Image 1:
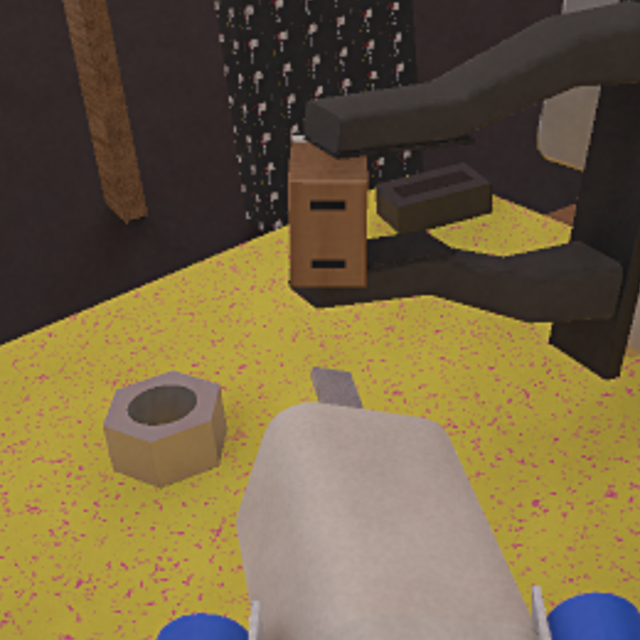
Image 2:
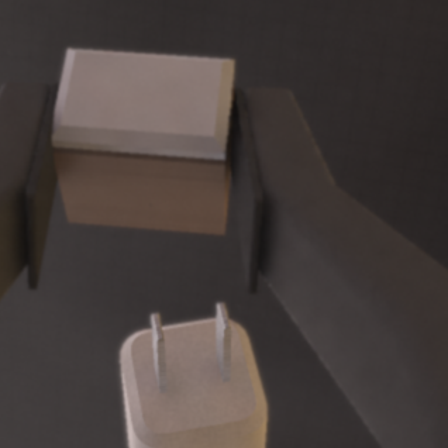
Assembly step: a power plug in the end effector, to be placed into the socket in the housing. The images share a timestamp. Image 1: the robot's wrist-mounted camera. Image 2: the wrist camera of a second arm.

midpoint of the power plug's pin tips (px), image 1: (318, 404)
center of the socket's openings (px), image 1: (328, 235)
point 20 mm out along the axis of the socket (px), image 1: (326, 285)
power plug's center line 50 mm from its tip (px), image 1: (390, 634)
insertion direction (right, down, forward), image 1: [-0.02, -0.49, 0.87]
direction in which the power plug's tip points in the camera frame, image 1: [-0.21, -0.49, 0.84]
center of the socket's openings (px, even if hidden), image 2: (152, 185)
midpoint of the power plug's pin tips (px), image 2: (191, 320)
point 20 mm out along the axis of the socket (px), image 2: (158, 247)
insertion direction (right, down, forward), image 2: [-0.04, -0.56, -0.83]
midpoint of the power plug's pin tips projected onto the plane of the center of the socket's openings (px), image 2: (182, 181)
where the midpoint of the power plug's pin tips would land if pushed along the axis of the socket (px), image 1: (322, 255)

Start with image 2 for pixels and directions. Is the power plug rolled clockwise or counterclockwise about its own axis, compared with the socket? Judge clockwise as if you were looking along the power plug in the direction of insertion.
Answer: clockwise

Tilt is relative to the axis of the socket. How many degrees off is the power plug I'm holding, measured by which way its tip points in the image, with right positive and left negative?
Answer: 1.6°

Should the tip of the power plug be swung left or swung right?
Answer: It should be swung left.

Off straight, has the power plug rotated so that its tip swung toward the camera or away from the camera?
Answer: Away from the camera

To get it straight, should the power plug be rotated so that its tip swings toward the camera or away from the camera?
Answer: Toward the camera

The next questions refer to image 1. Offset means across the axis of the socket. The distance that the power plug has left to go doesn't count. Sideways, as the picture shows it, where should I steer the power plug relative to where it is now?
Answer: Further right

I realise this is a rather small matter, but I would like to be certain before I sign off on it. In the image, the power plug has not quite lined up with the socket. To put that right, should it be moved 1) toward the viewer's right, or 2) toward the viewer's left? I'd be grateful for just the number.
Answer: 1
